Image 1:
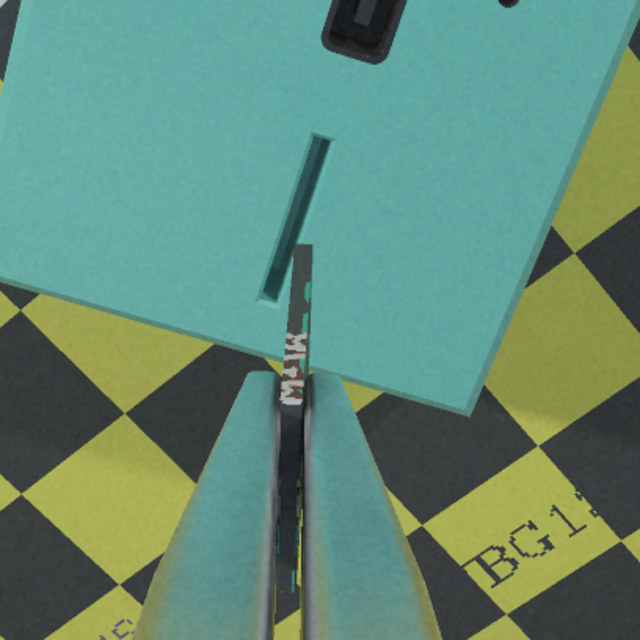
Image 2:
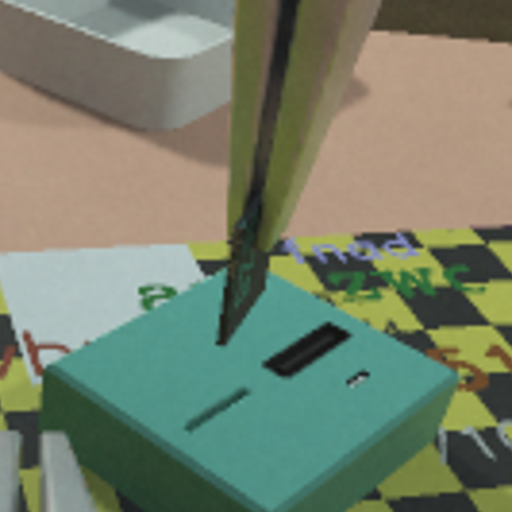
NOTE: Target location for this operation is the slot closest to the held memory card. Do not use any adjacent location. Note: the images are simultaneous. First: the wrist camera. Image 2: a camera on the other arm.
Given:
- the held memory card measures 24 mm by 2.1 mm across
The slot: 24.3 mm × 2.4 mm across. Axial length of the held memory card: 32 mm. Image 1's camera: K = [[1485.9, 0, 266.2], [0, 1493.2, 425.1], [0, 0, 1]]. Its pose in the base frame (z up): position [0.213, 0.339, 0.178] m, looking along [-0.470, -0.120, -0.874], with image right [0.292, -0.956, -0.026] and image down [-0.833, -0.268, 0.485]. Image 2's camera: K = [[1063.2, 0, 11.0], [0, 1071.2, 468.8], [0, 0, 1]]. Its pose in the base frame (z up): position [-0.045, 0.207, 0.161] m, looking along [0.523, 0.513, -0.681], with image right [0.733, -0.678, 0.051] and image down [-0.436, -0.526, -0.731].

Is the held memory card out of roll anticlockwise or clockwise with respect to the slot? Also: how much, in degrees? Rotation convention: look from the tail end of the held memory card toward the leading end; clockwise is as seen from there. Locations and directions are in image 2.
anticlockwise, 16 degrees
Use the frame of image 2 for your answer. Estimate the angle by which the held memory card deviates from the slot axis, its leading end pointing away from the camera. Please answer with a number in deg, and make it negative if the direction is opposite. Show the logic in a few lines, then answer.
If it were straight, the held memory card would be seen about 57° from end-on
It's seen about 51° from end-on
Its tail end leans 57 - 51 = 6° nearer to the camera, so its leading end points further from the camera
=> +6
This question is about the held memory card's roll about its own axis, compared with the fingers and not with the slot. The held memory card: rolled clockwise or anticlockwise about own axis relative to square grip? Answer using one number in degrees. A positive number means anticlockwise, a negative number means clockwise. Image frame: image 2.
0
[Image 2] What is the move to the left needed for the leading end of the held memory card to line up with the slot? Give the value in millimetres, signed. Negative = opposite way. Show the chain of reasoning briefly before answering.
Leading end at (240, 317), slot at (217, 408)
Gap along the axis ≈ 29.6 mm
Pushed straight in, it lands at (217, 414)
Its miss has a component of 1.9 px to the right
Scale that way ≈ 3.99 px/mm
Offset = 1.9 / 3.99 = 0.5 mm
=> +0.5
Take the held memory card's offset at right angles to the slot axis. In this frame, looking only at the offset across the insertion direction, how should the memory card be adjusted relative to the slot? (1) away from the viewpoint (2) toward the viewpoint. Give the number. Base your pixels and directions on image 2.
1
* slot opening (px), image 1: (295, 223)
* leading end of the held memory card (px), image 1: (301, 334)
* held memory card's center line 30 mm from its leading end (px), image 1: (289, 489)
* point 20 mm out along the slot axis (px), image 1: (293, 283)
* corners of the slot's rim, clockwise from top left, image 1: (314, 137), (332, 142), (276, 305), (260, 300)
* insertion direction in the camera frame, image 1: [0.03, -0.48, 0.87]
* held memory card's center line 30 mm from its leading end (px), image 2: (258, 206)
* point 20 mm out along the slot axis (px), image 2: (232, 344)
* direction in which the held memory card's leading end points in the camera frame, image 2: [0.03, 0.68, 0.73]
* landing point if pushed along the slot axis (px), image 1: (302, 239)
